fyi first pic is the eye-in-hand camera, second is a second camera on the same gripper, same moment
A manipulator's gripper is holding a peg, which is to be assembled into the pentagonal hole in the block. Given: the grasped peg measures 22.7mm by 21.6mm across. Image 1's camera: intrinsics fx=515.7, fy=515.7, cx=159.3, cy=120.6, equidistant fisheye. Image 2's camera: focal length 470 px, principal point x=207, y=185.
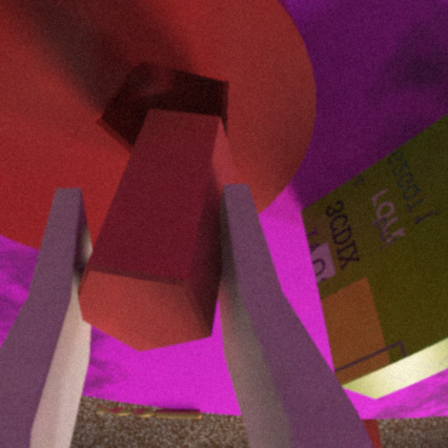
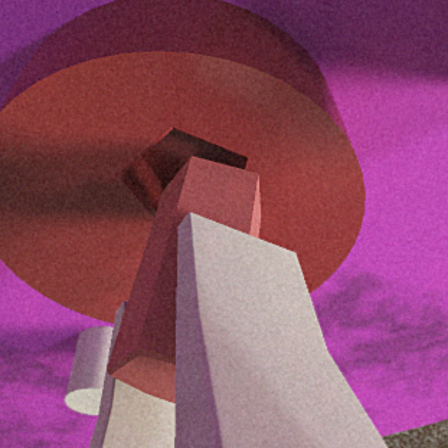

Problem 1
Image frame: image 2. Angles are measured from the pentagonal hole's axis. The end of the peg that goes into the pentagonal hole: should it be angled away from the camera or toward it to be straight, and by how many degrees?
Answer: Away from the camera, 7.2°

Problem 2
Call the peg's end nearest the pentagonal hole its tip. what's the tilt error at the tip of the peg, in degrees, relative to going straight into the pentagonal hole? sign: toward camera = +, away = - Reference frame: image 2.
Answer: +7.2°

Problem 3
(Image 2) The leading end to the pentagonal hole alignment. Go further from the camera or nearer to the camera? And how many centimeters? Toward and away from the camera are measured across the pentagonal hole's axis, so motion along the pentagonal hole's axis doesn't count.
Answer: further, 0.02 cm

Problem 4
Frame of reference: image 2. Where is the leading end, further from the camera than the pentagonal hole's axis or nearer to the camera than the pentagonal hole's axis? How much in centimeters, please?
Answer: nearer, 0.02 cm

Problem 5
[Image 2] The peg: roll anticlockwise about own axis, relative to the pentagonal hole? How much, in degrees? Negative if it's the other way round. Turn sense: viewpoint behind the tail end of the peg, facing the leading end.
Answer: 15.3

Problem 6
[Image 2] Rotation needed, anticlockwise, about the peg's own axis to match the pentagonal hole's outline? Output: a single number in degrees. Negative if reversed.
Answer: -15.3
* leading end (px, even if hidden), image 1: x=183, y=149
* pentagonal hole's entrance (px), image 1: x=167, y=118
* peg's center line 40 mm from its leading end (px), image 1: x=139, y=305
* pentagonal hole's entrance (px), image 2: x=185, y=182
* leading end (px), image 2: x=216, y=191
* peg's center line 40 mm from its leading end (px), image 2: x=176, y=373
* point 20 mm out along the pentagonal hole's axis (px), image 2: x=182, y=250
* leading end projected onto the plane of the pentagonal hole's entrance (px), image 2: x=215, y=181
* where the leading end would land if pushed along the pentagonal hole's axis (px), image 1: x=183, y=139

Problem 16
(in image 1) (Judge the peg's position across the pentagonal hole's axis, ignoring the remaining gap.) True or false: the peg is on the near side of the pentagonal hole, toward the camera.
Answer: False

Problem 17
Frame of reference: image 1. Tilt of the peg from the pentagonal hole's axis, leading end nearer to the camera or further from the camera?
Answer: further

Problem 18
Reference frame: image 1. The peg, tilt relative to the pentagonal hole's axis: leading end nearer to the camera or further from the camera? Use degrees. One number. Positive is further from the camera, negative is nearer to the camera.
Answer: 6.0

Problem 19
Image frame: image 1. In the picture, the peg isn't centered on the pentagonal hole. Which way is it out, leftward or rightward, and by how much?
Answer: Rightward, 3.2 mm

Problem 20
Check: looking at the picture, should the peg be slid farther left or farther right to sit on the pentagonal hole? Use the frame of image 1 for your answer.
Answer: Farther left
